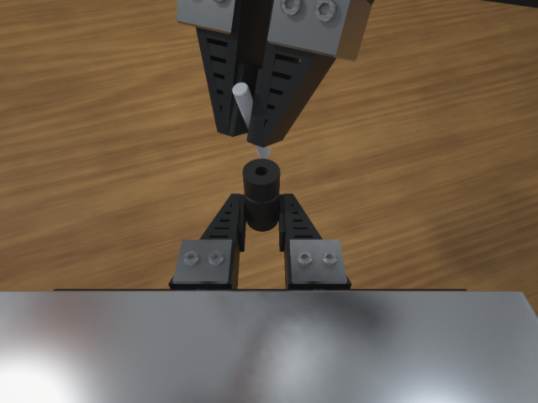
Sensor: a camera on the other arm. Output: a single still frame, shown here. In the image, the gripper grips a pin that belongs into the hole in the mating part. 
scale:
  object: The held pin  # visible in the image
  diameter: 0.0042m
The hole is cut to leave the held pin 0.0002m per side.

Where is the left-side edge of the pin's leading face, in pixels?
(258, 154)
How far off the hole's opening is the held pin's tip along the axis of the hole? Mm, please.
8.9 mm
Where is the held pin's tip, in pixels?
(264, 153)
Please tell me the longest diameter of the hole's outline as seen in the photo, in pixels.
13 px
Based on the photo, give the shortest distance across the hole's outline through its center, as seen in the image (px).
9 px
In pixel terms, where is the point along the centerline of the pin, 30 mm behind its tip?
(241, 93)
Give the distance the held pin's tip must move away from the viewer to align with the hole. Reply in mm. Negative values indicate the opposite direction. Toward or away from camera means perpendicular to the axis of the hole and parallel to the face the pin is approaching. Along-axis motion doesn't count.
+0.7
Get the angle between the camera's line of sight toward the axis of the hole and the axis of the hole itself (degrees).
47 degrees
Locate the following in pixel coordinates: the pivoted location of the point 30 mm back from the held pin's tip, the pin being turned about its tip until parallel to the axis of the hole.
(263, 69)
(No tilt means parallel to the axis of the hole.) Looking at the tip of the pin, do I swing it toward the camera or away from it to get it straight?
Toward
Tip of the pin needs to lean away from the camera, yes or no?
No
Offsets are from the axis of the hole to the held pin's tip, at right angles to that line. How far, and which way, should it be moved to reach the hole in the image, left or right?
1.2 mm left
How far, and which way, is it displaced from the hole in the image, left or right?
1.2 mm right
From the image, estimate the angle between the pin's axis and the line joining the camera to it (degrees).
33 degrees
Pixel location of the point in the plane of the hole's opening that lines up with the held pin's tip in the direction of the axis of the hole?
(264, 172)
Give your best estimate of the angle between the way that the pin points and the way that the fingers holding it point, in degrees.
46 degrees
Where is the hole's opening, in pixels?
(261, 171)
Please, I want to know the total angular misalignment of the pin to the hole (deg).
21 degrees
